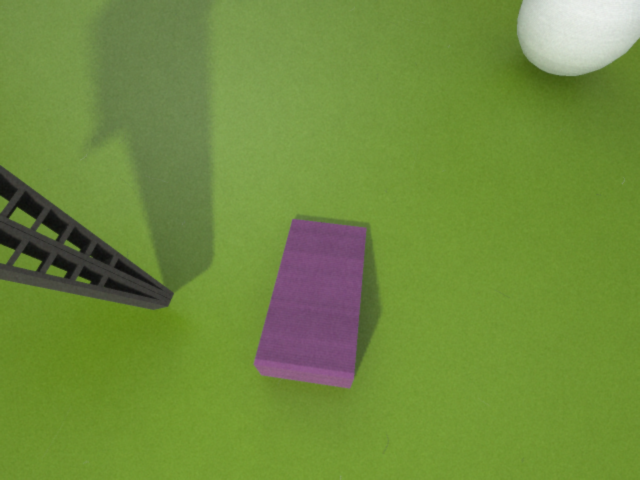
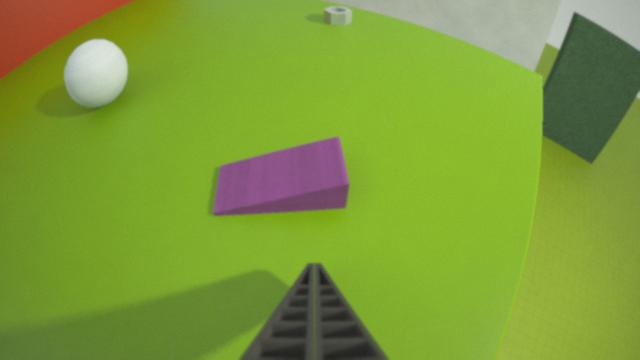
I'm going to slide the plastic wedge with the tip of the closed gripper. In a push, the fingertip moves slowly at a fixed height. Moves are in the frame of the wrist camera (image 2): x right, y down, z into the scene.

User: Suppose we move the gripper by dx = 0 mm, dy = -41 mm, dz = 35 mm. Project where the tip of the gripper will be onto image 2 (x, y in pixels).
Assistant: (316, 187)

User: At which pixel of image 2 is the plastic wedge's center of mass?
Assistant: (294, 178)

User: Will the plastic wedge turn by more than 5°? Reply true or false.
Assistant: true

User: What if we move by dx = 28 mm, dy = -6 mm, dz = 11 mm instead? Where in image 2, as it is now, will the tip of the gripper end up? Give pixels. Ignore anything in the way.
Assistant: (372, 258)

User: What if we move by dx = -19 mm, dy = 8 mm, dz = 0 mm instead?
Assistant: (273, 295)

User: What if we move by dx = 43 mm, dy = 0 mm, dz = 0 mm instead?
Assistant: (407, 276)
